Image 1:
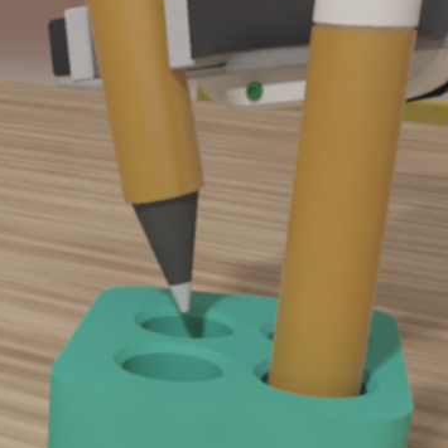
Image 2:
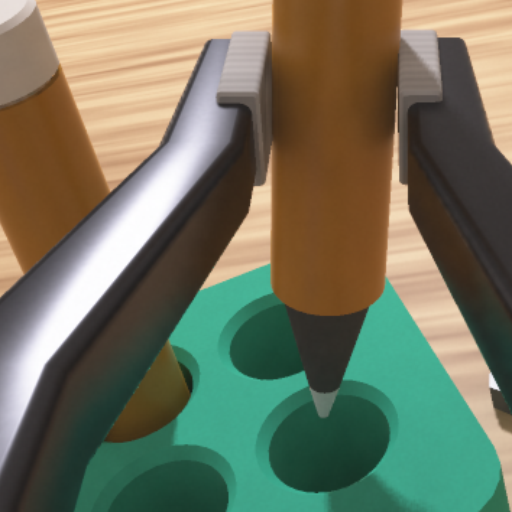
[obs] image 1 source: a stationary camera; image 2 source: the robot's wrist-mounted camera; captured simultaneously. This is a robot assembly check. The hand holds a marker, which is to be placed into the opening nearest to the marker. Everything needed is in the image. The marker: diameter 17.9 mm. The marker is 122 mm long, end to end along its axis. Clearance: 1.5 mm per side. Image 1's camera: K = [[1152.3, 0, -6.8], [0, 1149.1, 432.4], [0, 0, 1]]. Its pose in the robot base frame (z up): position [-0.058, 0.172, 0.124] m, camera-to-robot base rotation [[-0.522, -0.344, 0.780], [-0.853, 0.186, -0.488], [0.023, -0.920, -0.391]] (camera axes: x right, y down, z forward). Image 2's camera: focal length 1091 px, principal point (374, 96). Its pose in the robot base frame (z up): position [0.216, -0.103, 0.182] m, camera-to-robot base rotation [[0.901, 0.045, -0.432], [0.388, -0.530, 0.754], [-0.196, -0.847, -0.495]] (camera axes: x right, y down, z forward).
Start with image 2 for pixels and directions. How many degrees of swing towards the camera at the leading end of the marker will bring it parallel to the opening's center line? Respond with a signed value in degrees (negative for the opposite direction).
-1
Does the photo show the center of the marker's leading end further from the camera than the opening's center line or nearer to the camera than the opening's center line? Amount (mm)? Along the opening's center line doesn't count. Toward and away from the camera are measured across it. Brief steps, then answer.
Image 2: leading end at (323, 413), opening at (326, 434)
Image 1: leading end at (184, 310), opening at (187, 321)
Let g be the gap along the axis, d the offset away from image 2's camera, and s the offset to the right in image 2
s ≈ 0.5 mm
In image 2 it looks 3.2 mm out along the axis: 0.7 g + 0.71 d = 3.2
In image 1 it looks 2.4 mm out along the axis: 0.96 g - 0.29 d + 0.05 s = 2.4
Solving: g = 3.0 mm, d = 1.6 mm
Answer: 1.6 mm further
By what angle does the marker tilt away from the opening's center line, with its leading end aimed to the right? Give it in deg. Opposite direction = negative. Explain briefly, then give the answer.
Leading end at (323, 413)
50 mm back along its center line: (332, 151)
If it were straight, that would be at (247, 170)
The difference has a component of 87.1 px to the right
At about 6.9 px/mm, that's 87.1 / 6.9 = 12.6 mm
Its rear end leans asin(12.6 / 50) = 15° that way, so its leading end points to the left
Answer: -15
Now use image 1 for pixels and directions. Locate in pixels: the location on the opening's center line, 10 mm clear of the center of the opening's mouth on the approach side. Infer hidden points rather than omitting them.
(191, 279)
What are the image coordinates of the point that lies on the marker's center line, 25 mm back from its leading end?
(165, 202)
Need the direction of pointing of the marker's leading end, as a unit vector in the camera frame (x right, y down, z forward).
[0.22, 0.92, 0.31]
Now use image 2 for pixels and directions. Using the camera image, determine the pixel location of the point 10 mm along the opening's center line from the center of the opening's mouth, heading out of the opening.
(313, 391)
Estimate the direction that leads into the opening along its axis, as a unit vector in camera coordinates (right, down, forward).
[0.20, 0.85, 0.49]
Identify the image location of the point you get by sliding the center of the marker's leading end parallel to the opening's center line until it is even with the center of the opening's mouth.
(327, 426)
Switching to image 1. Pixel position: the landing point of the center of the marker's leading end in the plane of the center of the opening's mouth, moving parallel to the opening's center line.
(183, 323)
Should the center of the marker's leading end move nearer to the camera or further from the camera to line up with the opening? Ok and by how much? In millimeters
1.5 mm further
